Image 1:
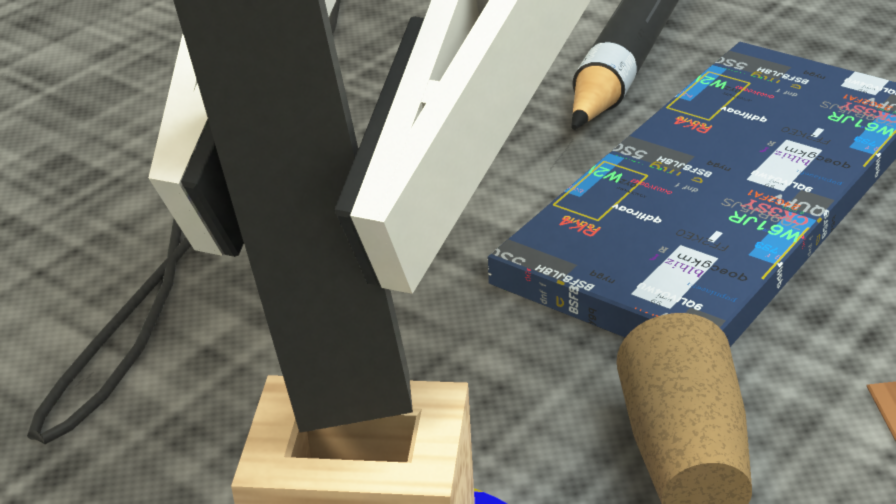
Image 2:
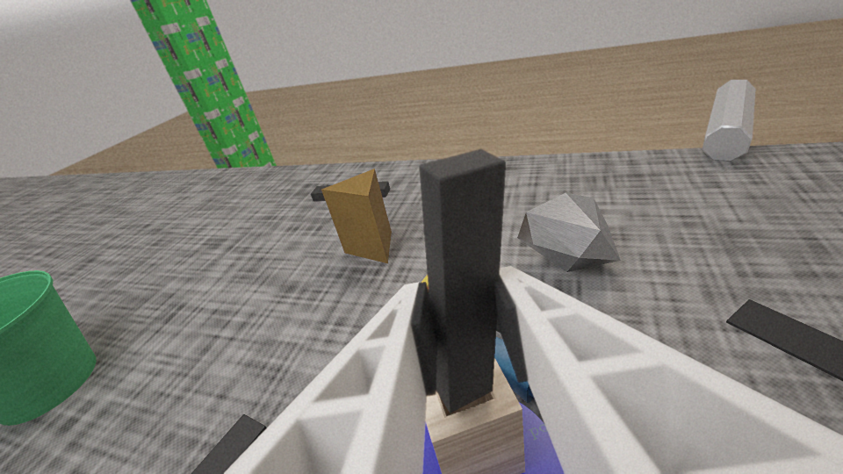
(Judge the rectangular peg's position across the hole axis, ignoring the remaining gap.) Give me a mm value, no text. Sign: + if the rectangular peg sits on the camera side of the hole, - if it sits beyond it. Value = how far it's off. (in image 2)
1.7
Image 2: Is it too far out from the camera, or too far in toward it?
Too far in toward the camera, 1.7 mm.
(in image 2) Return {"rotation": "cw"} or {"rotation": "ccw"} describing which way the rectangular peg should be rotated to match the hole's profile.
{"rotation": "cw"}
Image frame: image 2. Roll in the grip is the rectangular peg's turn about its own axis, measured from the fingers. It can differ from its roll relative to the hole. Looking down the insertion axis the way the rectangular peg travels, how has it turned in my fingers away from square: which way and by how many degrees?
Counterclockwise, 25 degrees
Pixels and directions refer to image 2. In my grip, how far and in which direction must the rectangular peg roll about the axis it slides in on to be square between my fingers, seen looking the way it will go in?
25° clockwise
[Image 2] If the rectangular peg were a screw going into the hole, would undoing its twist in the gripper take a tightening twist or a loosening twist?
It would take a tightening twist of 25 degrees.
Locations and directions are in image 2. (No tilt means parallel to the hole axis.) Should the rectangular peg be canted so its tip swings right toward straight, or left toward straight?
Right
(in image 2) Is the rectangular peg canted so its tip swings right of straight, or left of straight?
Left
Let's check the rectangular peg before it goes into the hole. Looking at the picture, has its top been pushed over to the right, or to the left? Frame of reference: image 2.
Right
